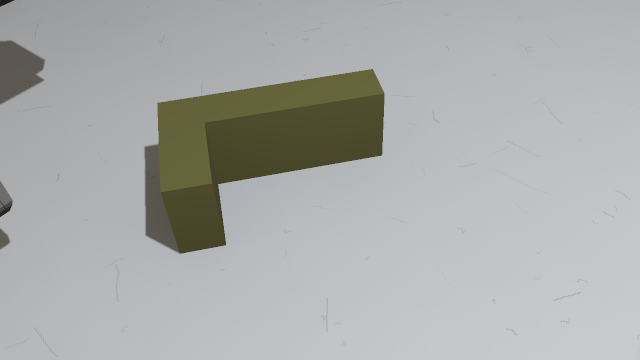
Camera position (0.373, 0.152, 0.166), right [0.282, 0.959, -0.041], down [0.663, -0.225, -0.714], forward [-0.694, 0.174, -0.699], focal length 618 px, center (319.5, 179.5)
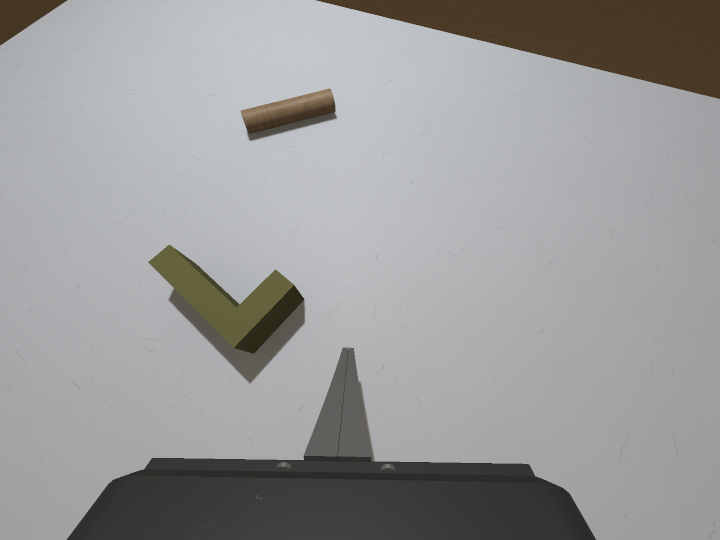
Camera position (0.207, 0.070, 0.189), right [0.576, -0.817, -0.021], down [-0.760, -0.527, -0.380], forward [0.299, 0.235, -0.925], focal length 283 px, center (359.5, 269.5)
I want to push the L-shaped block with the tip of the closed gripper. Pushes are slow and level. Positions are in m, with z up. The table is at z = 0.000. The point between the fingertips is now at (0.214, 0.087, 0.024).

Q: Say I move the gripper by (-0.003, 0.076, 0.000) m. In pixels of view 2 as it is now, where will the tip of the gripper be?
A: (247, 286)

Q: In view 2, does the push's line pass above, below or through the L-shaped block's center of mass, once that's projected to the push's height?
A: Above it

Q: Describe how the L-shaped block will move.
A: It slides, and turns counterclockwise by about 15° (seen from above).

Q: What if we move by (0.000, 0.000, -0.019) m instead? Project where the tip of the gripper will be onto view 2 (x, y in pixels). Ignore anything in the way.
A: (350, 358)

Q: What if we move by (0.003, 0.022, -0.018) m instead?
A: (325, 334)
